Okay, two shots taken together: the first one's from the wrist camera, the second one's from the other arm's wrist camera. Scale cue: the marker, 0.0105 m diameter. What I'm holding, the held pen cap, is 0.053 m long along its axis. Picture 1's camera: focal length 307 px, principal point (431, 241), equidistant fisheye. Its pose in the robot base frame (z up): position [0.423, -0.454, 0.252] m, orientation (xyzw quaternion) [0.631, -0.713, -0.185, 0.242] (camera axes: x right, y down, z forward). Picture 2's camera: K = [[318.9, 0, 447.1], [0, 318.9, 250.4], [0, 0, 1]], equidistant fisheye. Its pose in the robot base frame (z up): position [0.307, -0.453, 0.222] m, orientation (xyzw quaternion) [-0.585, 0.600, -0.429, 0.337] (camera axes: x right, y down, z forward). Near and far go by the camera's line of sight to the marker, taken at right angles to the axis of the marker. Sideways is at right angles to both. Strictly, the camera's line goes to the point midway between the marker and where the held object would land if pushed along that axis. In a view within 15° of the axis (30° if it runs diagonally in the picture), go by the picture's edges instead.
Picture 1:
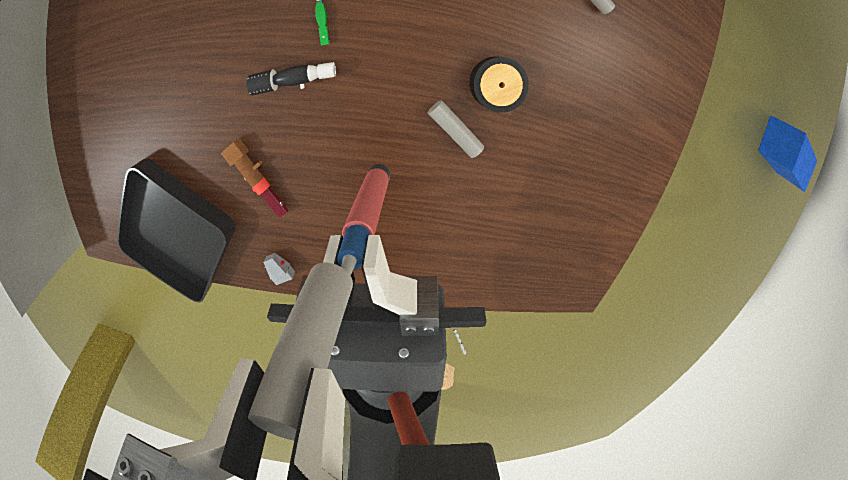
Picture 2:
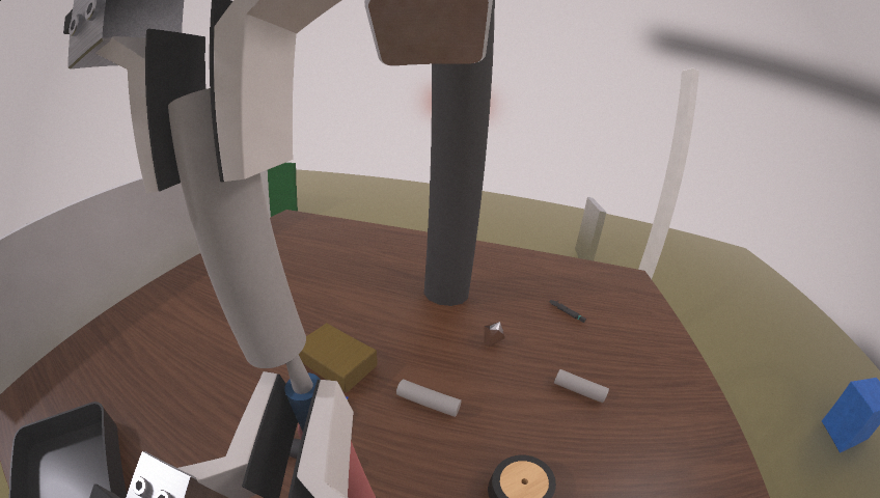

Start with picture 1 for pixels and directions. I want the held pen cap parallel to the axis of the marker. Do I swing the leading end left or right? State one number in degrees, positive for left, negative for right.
2
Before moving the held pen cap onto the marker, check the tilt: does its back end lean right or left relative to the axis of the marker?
Left
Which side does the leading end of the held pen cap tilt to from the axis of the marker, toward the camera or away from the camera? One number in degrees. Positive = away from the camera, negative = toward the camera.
-3
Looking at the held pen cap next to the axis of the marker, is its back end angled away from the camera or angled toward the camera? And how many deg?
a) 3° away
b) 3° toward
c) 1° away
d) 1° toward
a
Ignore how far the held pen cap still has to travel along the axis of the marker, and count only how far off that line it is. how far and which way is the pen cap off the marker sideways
4 mm left
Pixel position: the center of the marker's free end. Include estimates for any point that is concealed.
(343, 280)
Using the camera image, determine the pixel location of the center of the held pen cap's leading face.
(331, 279)
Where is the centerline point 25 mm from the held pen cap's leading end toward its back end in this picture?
(308, 338)
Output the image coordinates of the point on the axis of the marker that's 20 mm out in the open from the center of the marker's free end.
(330, 325)
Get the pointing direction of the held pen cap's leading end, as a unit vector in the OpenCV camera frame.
[0.04, -0.59, 0.81]
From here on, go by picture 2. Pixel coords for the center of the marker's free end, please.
(290, 352)
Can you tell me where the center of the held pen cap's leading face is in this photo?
(275, 346)
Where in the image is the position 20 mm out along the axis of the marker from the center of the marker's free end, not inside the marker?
(265, 271)
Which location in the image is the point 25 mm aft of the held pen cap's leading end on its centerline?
(237, 244)
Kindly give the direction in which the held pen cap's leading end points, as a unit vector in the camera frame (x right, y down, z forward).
[0.06, 0.90, 0.42]
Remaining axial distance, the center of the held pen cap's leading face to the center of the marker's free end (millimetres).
1 mm
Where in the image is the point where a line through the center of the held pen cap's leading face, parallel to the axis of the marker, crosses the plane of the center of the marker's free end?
(276, 348)
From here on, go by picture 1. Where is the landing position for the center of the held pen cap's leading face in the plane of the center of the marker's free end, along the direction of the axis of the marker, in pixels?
(331, 278)
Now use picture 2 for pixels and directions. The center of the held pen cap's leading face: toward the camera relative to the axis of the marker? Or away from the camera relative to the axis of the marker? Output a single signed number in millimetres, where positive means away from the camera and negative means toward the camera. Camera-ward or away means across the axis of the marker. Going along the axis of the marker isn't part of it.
3
